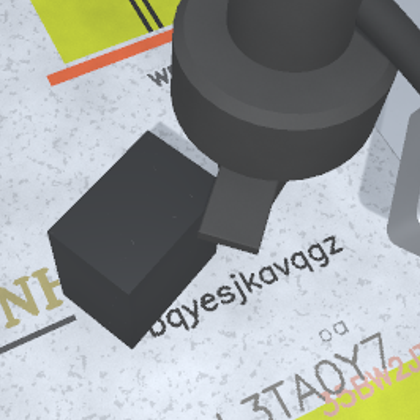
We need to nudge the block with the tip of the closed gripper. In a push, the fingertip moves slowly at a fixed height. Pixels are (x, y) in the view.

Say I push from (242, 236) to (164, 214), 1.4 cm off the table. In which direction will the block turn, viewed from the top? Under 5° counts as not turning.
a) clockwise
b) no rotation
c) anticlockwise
c
